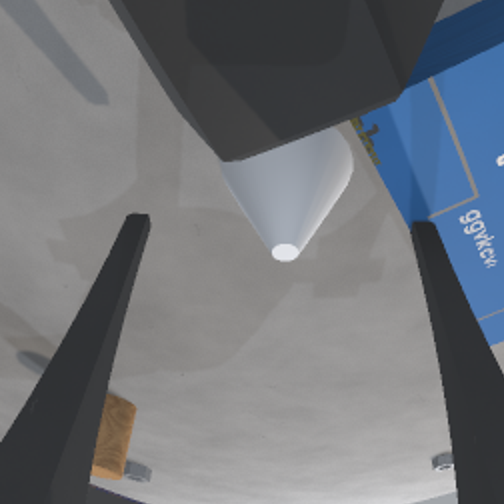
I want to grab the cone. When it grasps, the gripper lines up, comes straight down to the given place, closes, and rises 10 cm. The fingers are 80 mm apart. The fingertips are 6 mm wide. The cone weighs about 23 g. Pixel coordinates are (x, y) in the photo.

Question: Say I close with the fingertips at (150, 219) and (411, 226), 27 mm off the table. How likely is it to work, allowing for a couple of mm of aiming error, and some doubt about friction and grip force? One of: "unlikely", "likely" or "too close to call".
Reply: too close to call
